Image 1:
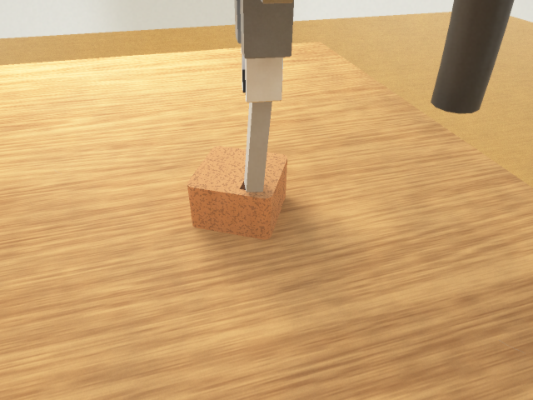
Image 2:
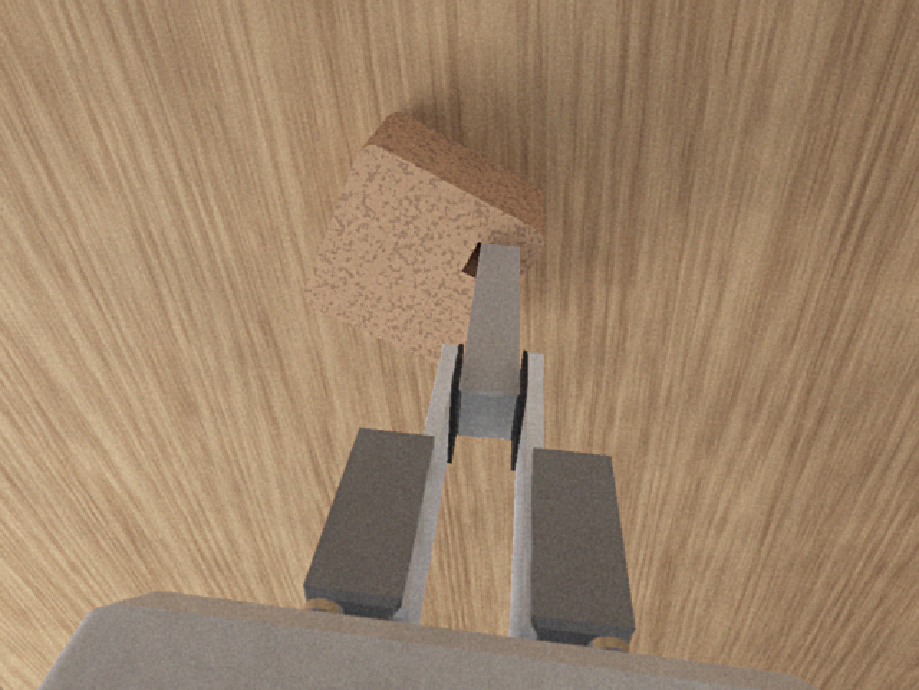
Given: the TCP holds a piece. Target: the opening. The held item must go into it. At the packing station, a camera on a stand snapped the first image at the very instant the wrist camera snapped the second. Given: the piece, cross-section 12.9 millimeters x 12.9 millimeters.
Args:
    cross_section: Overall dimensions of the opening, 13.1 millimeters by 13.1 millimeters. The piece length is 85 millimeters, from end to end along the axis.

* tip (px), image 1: (253, 187)
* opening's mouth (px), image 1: (250, 185)
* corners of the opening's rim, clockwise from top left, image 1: (244, 179), (260, 182), (256, 191), (239, 189)
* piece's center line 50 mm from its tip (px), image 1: (258, 128)
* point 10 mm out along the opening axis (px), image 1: (249, 174)
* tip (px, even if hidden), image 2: (498, 262)
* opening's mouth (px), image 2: (486, 265)
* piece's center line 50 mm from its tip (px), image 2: (492, 335)
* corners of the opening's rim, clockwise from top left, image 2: (478, 241), (512, 258), (494, 287), (461, 271)
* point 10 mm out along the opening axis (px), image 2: (484, 279)
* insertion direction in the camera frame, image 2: [0.11, -0.58, 0.81]
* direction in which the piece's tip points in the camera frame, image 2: [0.09, -0.52, 0.85]
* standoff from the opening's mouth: 0.7 mm
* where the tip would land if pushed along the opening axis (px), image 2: (498, 261)
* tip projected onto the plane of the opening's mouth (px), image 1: (253, 188)
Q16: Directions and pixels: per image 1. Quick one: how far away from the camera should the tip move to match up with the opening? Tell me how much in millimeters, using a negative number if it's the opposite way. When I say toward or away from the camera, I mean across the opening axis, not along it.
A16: 3.8
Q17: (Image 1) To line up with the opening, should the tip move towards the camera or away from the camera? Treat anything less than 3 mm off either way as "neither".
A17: away
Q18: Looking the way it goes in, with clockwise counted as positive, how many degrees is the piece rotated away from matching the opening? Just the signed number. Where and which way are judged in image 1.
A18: -24
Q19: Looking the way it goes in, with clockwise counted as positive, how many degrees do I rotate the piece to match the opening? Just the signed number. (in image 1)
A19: +24
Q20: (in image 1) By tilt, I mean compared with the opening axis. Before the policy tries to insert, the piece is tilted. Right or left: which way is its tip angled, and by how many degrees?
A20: Left, 4 degrees
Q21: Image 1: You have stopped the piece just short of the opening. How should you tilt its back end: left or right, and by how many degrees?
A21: Left, 4°
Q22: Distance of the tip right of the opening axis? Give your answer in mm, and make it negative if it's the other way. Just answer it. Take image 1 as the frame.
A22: 2.5
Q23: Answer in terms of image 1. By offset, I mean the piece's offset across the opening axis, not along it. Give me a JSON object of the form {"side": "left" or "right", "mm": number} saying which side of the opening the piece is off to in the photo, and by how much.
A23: {"side": "right", "mm": 2.5}
